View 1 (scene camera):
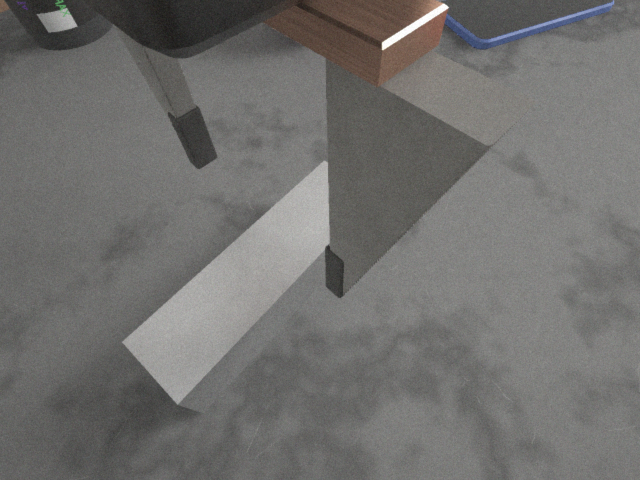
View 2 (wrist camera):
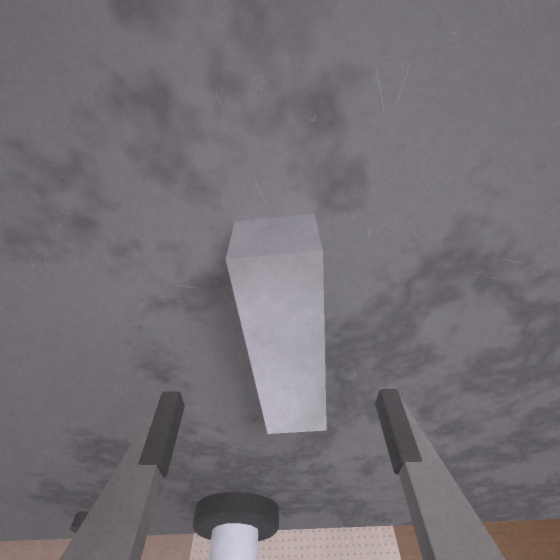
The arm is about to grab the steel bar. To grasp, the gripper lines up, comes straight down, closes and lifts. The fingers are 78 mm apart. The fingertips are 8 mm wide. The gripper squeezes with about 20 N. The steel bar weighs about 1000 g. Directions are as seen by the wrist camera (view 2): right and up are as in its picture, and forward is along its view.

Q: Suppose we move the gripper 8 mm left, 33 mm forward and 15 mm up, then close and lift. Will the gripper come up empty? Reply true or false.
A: false
